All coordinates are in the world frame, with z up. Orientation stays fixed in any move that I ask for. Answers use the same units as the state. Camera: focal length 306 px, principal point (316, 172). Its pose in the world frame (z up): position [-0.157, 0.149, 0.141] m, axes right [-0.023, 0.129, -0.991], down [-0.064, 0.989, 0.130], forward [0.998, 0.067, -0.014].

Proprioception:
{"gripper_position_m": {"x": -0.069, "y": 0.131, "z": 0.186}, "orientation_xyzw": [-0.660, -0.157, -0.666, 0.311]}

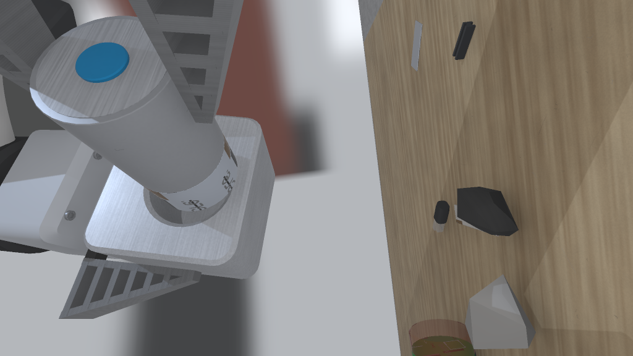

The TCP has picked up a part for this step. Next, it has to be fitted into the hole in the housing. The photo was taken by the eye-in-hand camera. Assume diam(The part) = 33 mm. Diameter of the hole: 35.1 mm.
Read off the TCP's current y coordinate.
0.131 m
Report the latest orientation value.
[-0.660, -0.157, -0.666, 0.311]
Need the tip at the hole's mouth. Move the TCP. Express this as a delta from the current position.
{"x": 0.006, "y": 0.004, "z": 0.006}
